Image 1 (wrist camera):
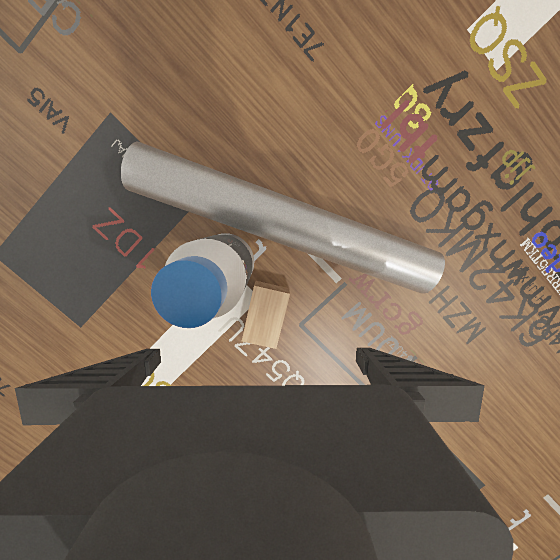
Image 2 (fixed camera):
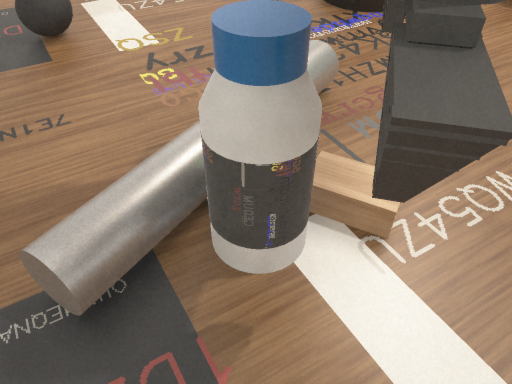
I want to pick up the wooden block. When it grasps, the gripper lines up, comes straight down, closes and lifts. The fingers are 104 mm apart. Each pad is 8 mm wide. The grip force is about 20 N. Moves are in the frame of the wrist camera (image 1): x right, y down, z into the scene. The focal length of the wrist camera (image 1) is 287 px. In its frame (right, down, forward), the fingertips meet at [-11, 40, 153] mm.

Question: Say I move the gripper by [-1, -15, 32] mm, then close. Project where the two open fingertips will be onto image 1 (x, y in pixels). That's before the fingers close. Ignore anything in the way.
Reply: [179, 318] and [340, 317]

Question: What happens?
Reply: The fingers miss it, and close on air.

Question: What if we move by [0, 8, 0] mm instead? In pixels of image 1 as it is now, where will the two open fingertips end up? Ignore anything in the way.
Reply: [161, 369] and [355, 368]

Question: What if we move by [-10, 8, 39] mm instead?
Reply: [170, 351] and [326, 350]

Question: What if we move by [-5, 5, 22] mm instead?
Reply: [168, 353] and [338, 353]

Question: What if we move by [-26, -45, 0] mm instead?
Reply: [111, 270] and [306, 270]

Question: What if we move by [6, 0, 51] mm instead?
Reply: [198, 336] and [344, 335]

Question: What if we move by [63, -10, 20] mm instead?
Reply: [279, 329] and [451, 328]

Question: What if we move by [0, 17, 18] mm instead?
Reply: [173, 376] and [347, 375]

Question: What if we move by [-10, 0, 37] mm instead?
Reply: [169, 340] and [326, 339]
